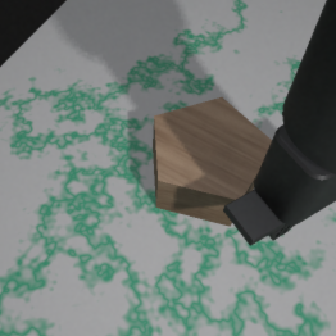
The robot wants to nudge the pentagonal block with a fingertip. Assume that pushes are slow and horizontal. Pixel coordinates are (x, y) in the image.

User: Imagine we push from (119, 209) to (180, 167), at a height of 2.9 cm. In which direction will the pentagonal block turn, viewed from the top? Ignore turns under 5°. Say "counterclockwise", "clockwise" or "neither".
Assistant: neither
